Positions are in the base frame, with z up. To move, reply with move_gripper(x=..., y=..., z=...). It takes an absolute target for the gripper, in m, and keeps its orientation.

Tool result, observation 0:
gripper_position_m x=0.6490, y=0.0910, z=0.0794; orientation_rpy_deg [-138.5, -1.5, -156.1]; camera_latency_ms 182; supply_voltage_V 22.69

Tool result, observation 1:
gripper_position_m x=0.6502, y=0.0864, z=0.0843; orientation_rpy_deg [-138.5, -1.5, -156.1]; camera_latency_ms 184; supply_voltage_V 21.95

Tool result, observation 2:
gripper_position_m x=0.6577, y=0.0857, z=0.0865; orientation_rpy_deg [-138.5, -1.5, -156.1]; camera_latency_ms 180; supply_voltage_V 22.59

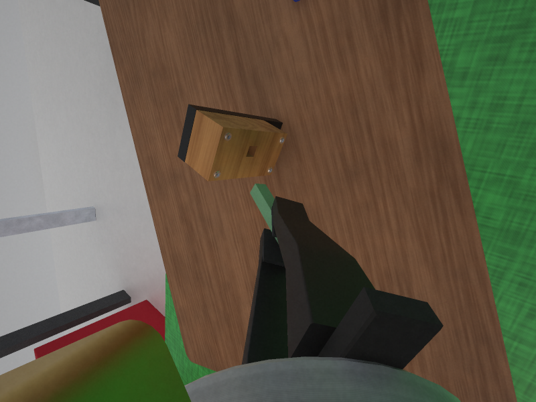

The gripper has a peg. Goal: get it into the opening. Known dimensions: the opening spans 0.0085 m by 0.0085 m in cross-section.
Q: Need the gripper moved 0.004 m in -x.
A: move_gripper(x=0.6537, y=0.0857, z=0.0865)
